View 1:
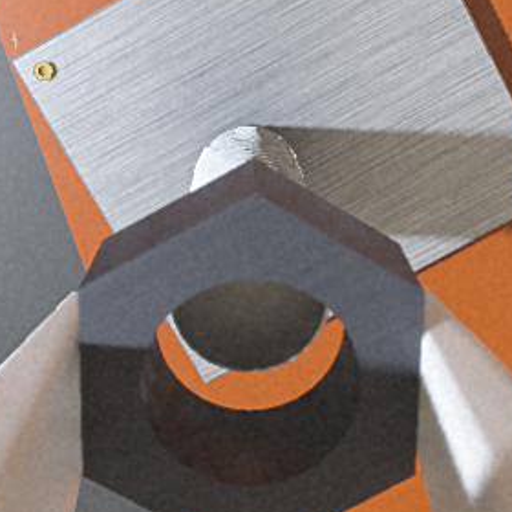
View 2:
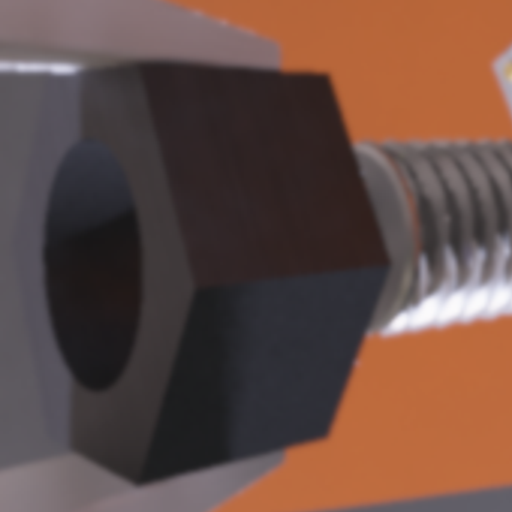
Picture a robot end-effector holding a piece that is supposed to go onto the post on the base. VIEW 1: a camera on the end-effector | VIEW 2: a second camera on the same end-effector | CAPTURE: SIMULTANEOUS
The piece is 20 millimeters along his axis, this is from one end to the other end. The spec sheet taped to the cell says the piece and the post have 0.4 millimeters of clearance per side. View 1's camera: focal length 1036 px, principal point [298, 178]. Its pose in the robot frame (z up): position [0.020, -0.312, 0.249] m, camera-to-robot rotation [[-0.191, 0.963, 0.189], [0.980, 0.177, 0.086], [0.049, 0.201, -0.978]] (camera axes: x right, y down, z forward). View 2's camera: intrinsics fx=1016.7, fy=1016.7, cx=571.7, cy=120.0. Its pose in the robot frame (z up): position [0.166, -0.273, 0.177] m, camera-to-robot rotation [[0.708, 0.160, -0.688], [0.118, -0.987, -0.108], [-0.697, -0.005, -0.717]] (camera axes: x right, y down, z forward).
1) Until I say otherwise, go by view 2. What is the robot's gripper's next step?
It's lined up and straight, so slide it straight on.

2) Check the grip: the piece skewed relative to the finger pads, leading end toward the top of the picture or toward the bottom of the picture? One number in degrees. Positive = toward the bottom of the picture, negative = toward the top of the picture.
0
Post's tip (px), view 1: [250, 298]
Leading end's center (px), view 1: [250, 322]
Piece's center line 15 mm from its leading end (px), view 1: [251, 366]
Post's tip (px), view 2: [352, 239]
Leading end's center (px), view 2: [275, 246]
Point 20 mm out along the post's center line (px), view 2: [191, 254]
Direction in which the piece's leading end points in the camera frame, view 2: [0.69, 0.01, 0.72]
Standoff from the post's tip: 10 mm
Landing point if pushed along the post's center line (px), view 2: [352, 239]
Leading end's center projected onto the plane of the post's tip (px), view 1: [250, 298]

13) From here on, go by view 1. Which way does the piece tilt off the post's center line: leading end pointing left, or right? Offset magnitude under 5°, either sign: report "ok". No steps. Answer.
ok
